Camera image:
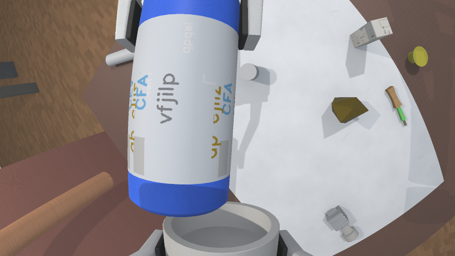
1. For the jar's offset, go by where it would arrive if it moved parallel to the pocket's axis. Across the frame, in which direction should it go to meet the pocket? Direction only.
right
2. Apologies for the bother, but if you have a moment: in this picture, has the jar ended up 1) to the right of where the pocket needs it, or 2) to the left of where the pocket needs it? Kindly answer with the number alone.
2
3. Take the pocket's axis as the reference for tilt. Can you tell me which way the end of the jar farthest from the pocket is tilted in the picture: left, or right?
Right
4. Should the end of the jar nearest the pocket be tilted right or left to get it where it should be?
right
